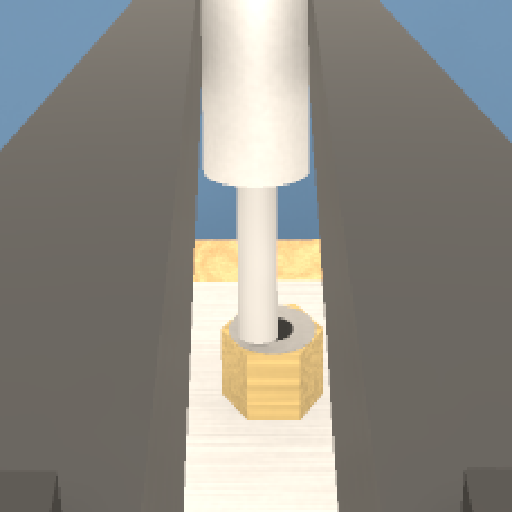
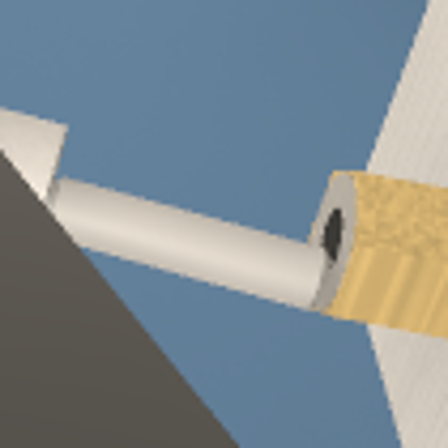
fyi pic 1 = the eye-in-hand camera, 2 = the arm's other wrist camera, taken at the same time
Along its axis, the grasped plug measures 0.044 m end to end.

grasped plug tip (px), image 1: (258, 341)
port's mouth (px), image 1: (272, 329)
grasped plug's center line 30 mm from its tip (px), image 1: (255, 53)
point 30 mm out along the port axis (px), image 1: (270, 60)
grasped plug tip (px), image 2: (324, 281)
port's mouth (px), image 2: (331, 241)
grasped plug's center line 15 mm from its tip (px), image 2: (91, 216)
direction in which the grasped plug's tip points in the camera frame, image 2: [0.95, 0.27, -0.17]
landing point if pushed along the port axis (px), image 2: (330, 283)
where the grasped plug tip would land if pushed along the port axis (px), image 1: (258, 344)
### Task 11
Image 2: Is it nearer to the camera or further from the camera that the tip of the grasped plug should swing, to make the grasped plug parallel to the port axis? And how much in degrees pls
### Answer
further, 7.9 deg
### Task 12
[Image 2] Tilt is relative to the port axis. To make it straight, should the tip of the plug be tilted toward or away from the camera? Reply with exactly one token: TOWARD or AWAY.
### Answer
AWAY
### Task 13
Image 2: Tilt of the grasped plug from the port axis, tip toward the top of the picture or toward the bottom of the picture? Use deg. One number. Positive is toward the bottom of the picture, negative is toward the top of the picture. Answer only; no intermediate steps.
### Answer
4.6
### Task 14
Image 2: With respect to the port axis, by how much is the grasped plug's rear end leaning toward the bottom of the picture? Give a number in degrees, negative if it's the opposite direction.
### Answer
-4.6
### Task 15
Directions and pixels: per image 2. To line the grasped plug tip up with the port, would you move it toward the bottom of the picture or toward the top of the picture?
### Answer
up
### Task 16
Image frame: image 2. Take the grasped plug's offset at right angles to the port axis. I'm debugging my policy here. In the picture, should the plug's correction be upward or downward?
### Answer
Upward
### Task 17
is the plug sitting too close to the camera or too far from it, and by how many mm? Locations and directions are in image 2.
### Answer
too close to the camera, 1.6 mm
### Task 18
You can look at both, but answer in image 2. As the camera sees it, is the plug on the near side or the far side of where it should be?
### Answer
the near side
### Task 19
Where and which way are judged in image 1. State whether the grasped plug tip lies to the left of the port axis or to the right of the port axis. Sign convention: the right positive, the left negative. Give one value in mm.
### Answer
-1.4
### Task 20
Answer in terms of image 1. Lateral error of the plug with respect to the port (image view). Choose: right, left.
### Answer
Left
